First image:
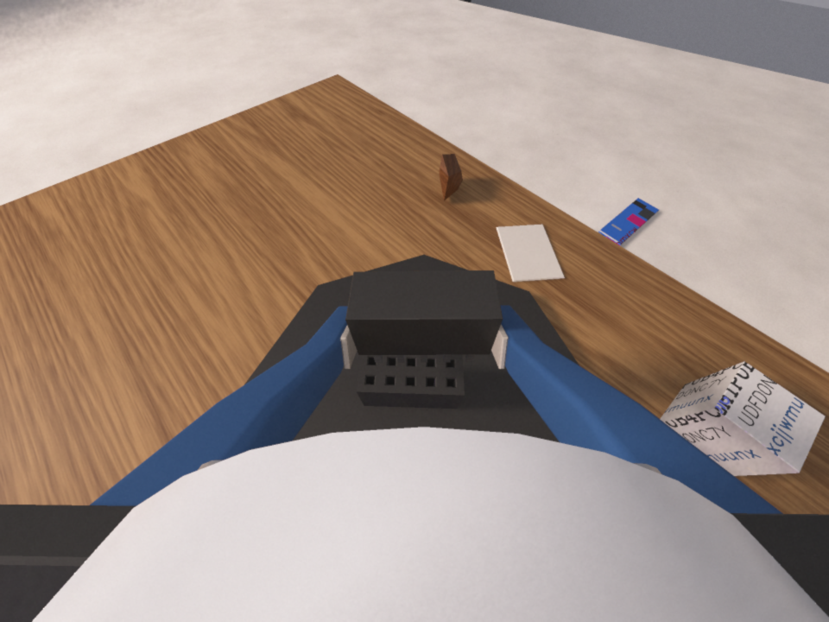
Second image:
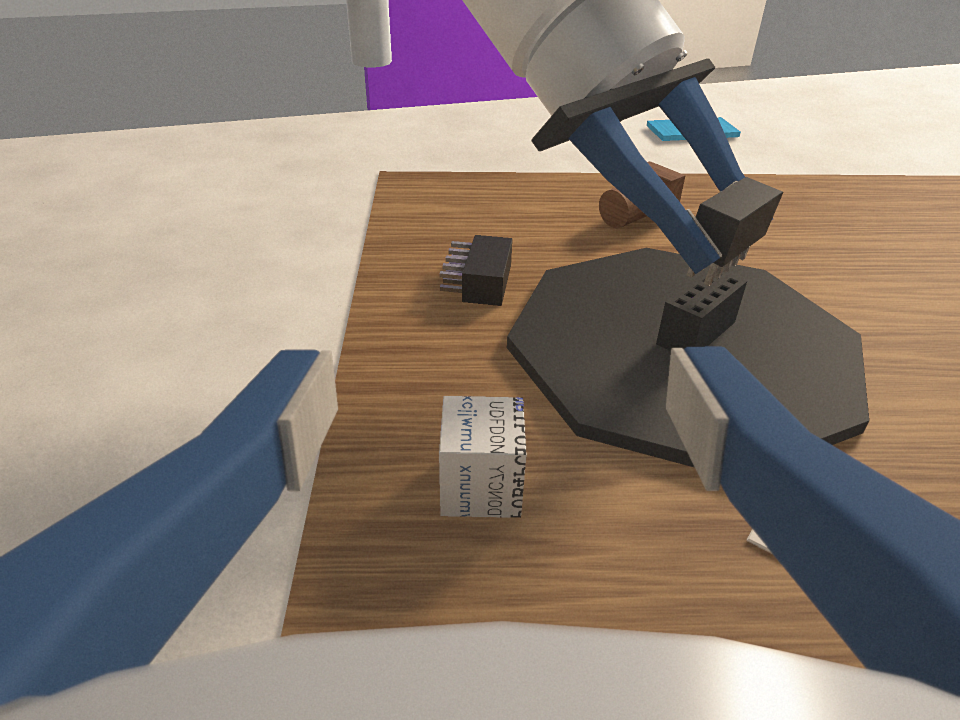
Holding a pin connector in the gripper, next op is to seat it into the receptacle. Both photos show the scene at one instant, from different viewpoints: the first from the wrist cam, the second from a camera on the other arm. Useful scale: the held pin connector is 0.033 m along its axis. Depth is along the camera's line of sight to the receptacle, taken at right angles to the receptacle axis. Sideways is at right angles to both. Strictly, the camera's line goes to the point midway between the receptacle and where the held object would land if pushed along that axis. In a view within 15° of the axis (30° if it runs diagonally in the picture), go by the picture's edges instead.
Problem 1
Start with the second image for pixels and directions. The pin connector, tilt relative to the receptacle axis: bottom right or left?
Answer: left
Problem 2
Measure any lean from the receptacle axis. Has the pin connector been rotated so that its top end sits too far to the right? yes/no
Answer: yes
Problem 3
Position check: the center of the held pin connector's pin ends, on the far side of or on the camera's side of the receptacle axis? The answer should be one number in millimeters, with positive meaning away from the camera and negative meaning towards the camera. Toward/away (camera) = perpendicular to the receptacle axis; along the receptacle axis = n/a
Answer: -5
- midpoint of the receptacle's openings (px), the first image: (411, 371)
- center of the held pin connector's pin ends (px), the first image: (423, 349)
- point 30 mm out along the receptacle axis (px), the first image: (411, 339)
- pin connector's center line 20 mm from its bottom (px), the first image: (423, 318)
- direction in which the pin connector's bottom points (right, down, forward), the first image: [0.03, 0.58, 0.82]
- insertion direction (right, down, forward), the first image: [-0.01, 0.50, 0.87]
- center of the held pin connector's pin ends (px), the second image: (716, 266)
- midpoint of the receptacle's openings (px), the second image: (707, 291)
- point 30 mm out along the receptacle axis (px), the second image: (723, 230)
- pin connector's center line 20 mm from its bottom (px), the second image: (732, 225)
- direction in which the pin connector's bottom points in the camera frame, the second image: [-0.11, 0.76, 0.64]
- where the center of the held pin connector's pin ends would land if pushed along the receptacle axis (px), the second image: (708, 297)
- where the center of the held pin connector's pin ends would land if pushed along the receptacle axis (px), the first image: (422, 364)
